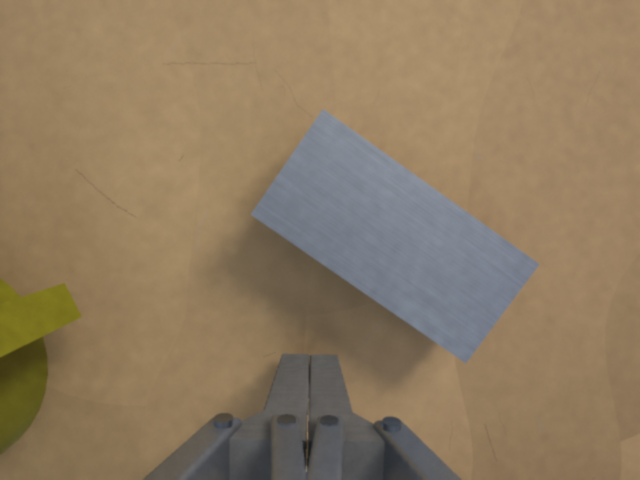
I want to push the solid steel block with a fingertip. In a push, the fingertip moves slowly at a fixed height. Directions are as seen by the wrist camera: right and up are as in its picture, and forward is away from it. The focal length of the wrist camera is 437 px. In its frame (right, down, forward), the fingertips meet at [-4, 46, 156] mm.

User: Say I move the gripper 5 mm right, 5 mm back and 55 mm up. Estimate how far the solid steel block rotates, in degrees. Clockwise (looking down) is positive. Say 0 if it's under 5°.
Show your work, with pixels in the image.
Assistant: The push goes from [309, 369] to [322, 214].
In the image, it goes mostly up.
The center of mass is at [389, 236]. Projected to the push's height, it's at [385, 234].
The push's line passes left of the center of mass.
Pushing up, left of the center of mass, turns it clockwise.
Answer: 28

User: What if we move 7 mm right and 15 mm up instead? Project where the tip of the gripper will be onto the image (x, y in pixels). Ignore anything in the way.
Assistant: [328, 327]
